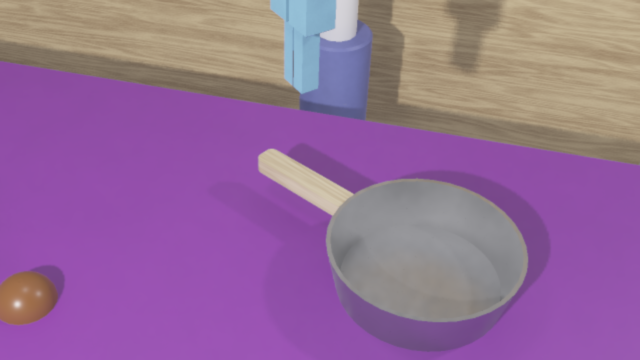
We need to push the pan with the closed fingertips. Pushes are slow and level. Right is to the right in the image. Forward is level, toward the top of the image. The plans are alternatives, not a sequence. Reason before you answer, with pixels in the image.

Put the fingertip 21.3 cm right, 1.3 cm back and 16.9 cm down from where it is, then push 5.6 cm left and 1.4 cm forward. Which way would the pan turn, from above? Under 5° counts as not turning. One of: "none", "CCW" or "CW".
Center of mass: [415, 266]
Path: [544, 263] to [477, 250]
Looking along the push, its line passes 3.6 cm right of the center of mass.
Pushing on the right turns it counterclockwise.
Answer: CCW

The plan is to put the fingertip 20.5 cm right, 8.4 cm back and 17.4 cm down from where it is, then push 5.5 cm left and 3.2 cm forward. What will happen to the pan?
Center of mass: [415, 266]
Path: [552, 332] to [477, 300]
The line of the push goes through the center of mass.
That leaves almost no lever to turn it.
Answer: It slides along with almost no turn.

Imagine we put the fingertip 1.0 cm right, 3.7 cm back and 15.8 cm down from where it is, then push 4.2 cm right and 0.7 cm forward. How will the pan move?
Center of mass: [415, 266]
Path: [309, 270] to [359, 265]
The line of the push goes through the center of mass.
That leaves almost no lever to turn it.
Answer: It slides along with almost no turn.

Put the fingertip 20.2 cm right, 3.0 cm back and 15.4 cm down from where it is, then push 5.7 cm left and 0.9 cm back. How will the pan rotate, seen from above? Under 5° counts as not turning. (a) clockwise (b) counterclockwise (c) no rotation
Center of mass: [415, 266]
Path: [539, 266] to [472, 273]
Looking along the push, its line passes 2.5 cm left of the center of mass.
Pushing on the left turns it clockwise.
Answer: a

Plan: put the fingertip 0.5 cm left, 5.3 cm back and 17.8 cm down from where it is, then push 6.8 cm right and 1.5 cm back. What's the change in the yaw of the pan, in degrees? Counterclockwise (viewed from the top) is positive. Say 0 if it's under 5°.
Center of mass: [415, 266]
Path: [291, 300] to [374, 316]
Looking along the push, its line passes 5.3 cm right of the center of mass.
Pushing on the right turns it counterclockwise.
Answer: 21

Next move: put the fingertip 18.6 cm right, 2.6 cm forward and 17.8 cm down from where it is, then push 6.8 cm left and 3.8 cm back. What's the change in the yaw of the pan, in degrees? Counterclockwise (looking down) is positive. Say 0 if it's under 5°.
Center of mass: [415, 266]
Path: [502, 238] to [432, 267]
The line of the push goes through the center of mass.
That leaves almost no lever to turn it.
Answer: 0
